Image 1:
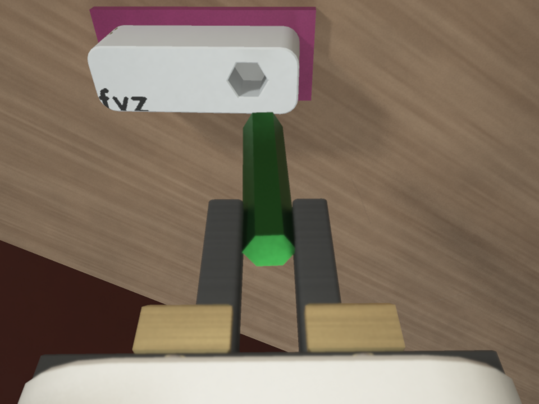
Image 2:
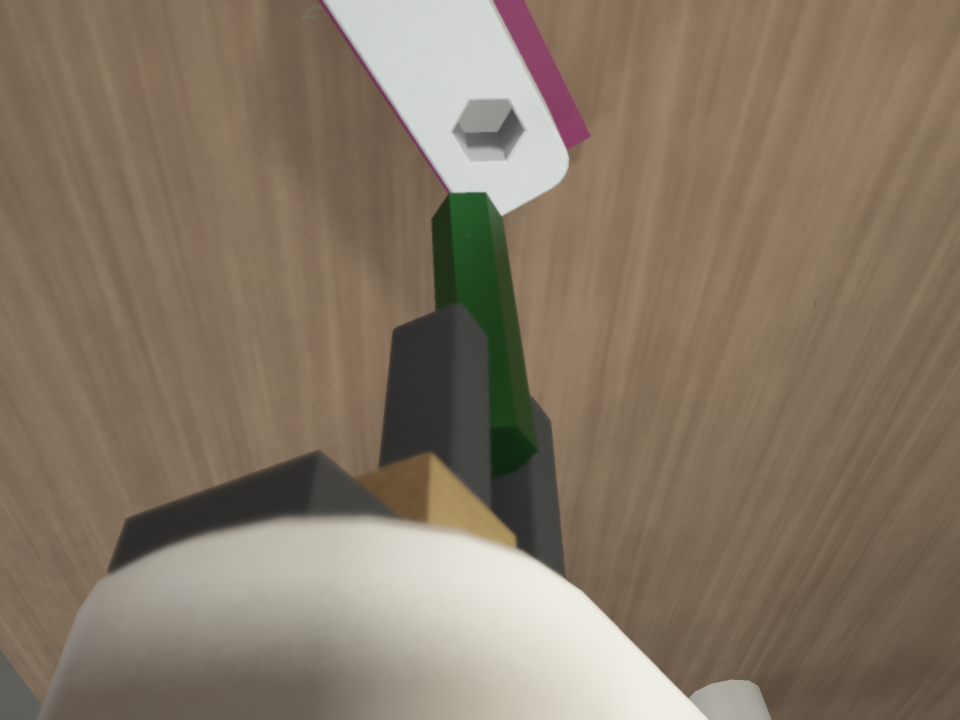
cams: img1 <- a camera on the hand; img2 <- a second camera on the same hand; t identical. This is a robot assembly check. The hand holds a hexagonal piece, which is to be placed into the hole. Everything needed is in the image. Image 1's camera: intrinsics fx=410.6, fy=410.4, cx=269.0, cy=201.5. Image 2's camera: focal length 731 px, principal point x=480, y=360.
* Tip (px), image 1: x=262, y=127
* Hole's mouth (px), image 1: x=247, y=80
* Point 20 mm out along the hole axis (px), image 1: x=241, y=104
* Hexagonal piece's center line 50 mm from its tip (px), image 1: x=268, y=226
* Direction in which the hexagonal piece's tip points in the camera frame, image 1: [-0.04, -0.70, 0.72]
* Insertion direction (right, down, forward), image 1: [0.06, -0.63, 0.77]
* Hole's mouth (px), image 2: x=488, y=132
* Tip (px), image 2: x=467, y=218
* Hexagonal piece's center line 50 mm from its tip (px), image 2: x=485, y=406
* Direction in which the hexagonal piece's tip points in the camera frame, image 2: [-0.07, -0.74, 0.67]
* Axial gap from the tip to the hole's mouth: 16 mm
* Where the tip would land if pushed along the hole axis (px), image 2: x=461, y=182
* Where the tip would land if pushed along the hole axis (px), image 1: x=265, y=106
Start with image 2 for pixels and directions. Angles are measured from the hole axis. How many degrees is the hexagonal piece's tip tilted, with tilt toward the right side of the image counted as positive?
3°
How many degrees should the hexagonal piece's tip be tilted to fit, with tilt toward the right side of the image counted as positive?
-3°
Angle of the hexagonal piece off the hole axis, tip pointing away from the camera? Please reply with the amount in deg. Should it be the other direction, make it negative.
-7
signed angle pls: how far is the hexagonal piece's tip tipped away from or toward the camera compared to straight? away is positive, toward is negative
-7°
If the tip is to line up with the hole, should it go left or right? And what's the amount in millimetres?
Right, 8 mm
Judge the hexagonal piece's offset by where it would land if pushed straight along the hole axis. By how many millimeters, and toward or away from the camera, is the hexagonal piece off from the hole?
10 mm away from the camera.
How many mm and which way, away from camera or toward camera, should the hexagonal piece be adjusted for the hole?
10 mm toward the camera.
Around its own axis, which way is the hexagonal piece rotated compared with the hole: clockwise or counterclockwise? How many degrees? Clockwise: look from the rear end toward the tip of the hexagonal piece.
Clockwise, 1 degree
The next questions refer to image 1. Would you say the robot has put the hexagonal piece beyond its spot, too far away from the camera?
Yes
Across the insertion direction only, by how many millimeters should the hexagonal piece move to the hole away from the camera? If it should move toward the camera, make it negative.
-9 mm
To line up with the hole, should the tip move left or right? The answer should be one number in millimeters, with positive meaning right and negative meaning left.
-9
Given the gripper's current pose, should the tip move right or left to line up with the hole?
Left
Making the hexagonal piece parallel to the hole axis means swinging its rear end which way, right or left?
Left
